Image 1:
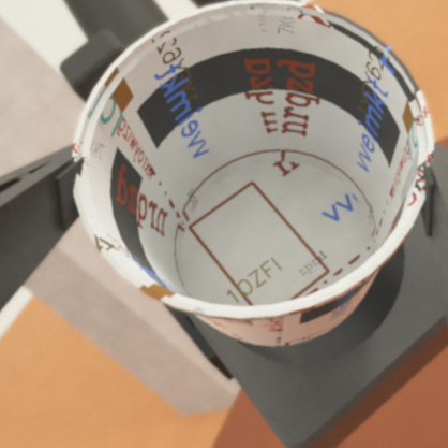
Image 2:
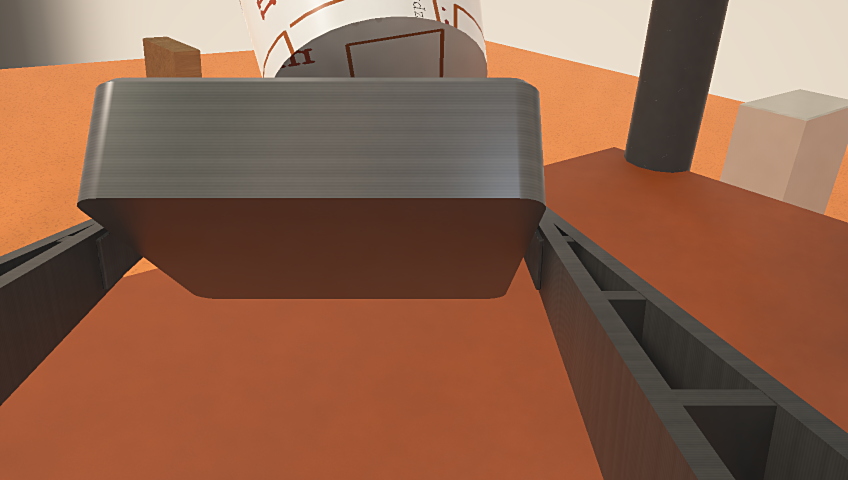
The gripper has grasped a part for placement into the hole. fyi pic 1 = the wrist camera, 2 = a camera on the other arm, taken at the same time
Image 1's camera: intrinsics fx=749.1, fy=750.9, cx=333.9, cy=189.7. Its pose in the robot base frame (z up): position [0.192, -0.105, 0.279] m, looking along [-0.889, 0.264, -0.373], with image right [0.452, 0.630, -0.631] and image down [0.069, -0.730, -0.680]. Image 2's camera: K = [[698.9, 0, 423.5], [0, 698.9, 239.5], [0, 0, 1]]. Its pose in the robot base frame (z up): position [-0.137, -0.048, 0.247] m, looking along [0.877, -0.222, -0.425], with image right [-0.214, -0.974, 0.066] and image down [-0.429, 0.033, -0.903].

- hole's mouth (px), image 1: (304, 262)
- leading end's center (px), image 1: (277, 247)
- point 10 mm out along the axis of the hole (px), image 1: (294, 251)
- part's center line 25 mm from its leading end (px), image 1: (267, 206)
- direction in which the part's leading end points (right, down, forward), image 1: [0.02, 0.43, 0.90]
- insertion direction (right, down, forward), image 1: [0.22, 0.37, 0.90]
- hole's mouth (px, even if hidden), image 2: (367, 157)
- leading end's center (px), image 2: (380, 92)
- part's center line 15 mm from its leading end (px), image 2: (370, 40)
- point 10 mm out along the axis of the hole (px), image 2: (369, 117)
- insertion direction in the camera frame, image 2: [0.00, 0.95, -0.31]
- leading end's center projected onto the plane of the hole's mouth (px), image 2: (379, 154)
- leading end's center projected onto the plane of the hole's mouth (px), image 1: (294, 265)

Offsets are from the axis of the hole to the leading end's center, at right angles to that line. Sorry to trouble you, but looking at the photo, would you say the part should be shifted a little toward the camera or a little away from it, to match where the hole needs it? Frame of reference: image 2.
away

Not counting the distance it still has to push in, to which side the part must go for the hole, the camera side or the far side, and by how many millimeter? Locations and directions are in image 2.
To the far side, 1.6 mm.

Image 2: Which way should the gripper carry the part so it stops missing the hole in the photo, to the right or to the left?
It should carry it to the left.

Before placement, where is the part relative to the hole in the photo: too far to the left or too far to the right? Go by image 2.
It's too far to the right.

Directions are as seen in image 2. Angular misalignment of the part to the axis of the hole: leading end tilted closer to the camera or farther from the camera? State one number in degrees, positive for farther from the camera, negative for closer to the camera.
-6

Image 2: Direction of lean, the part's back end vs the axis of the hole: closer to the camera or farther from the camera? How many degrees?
6 degrees farther

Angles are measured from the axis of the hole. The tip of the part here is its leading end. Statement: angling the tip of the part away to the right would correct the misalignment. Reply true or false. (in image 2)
false

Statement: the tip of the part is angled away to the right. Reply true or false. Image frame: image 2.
true
